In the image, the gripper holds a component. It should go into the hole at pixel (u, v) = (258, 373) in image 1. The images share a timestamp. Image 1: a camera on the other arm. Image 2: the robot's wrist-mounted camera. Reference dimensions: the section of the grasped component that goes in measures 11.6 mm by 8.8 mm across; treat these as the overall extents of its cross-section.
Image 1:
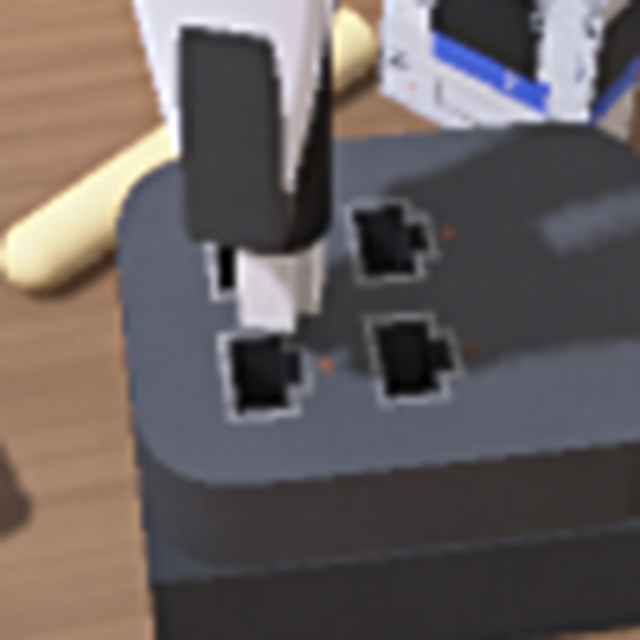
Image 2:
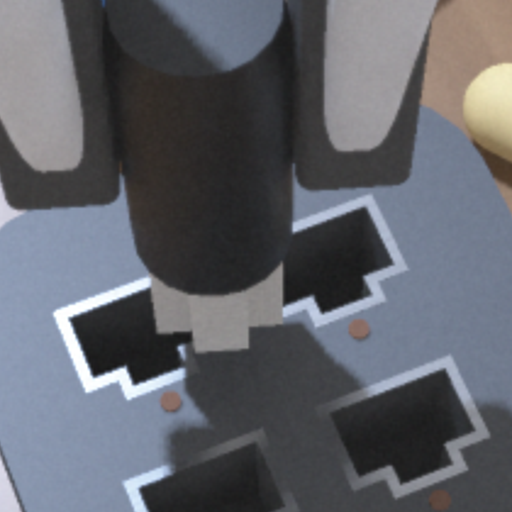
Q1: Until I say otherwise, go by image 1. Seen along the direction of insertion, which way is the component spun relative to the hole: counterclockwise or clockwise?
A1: It's spun clockwise.
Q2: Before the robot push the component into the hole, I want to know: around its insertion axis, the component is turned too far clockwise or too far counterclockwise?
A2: Too far clockwise
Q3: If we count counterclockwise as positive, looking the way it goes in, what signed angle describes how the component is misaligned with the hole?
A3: -18.3°
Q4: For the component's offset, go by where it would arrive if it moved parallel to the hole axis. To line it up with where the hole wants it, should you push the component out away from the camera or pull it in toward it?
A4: Pull in
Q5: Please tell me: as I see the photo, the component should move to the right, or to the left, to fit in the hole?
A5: To the left
